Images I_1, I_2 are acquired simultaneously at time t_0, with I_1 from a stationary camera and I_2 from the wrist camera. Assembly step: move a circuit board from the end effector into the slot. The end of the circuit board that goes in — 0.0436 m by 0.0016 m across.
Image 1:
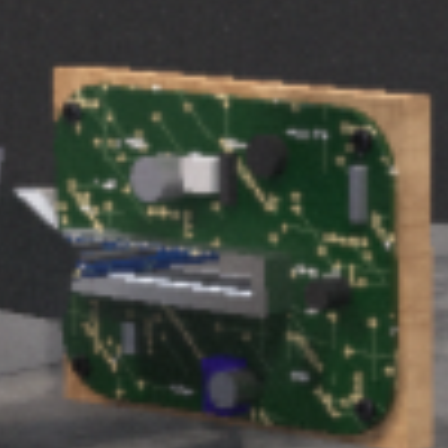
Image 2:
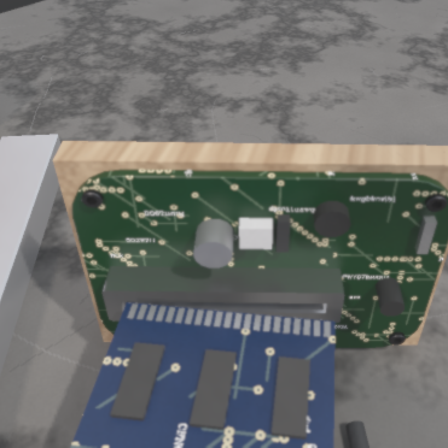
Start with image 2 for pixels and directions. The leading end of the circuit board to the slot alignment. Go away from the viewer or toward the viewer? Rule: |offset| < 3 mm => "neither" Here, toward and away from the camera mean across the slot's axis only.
away
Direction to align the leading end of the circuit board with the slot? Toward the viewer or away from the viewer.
away
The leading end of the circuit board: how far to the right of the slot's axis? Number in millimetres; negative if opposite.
1.1
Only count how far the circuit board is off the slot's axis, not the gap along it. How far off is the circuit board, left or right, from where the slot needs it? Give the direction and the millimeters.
1.1 mm right
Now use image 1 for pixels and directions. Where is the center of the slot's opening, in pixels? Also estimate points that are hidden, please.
(155, 273)
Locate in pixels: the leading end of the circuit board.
(138, 247)
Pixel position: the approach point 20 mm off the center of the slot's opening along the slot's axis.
(75, 286)
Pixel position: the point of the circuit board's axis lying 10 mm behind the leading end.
(93, 252)
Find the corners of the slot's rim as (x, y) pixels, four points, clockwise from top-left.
(66, 255), (247, 278), (248, 292), (67, 268)
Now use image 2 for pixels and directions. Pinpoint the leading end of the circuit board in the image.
(229, 313)
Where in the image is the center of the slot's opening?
(224, 307)
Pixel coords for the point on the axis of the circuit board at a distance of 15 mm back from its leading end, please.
(215, 380)
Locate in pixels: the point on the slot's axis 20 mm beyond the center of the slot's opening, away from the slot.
(218, 393)
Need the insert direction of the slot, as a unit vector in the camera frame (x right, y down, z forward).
[0.00, -0.61, 0.79]
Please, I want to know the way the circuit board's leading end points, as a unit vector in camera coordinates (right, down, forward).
[0.12, -0.60, 0.79]
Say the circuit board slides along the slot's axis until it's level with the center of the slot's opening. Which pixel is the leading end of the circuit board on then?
(230, 291)
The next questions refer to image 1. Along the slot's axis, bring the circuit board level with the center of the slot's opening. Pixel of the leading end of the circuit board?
(160, 243)
